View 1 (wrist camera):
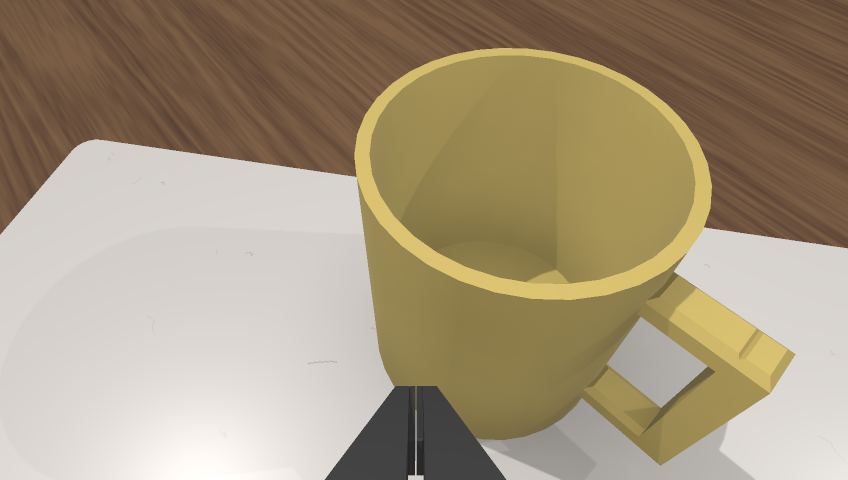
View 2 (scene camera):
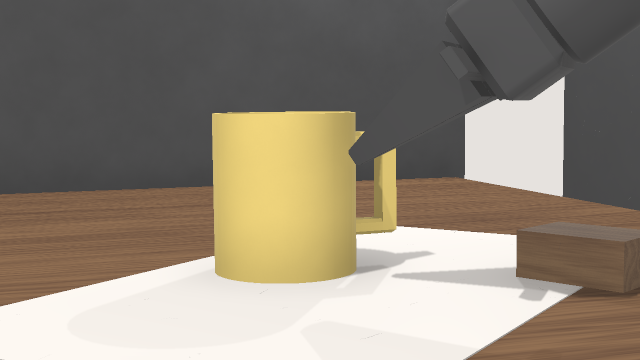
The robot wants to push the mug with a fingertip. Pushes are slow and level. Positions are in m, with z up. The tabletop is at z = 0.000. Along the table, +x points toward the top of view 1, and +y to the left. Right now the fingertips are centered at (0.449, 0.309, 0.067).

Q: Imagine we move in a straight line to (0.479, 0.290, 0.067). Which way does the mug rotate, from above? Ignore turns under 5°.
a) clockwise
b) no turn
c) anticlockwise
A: b
